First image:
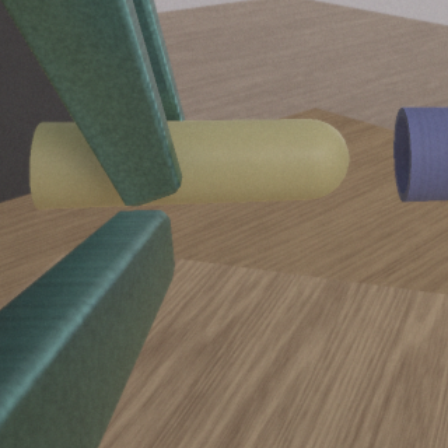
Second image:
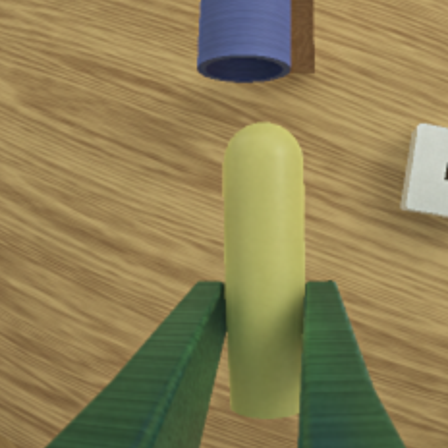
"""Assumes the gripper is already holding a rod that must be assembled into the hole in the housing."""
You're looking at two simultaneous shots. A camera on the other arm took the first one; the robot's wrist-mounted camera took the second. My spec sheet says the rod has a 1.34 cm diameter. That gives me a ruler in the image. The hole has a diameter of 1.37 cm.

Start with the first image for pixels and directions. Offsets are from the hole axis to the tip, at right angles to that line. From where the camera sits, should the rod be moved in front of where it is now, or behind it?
behind
